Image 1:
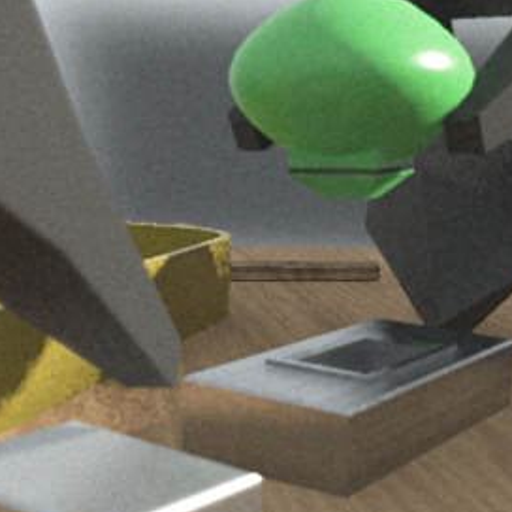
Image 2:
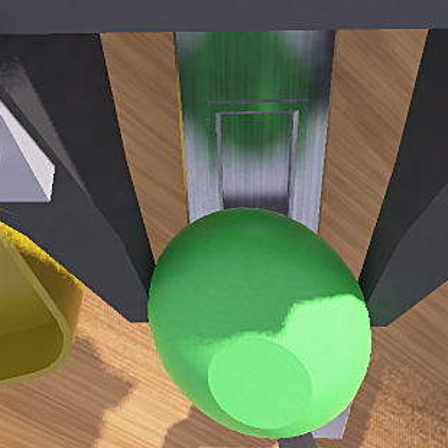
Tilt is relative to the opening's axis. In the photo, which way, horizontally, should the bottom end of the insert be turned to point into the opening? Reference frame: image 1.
Left
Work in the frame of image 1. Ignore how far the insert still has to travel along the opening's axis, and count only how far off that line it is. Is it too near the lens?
Yes
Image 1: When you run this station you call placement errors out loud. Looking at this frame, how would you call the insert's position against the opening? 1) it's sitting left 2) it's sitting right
1
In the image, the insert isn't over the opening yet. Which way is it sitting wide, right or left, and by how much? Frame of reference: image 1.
Left, 3.3 mm
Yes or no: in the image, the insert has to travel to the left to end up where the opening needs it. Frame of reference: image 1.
No
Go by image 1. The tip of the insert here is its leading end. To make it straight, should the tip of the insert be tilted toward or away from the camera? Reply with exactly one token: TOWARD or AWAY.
AWAY
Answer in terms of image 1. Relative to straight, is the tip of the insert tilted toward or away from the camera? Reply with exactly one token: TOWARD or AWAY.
TOWARD
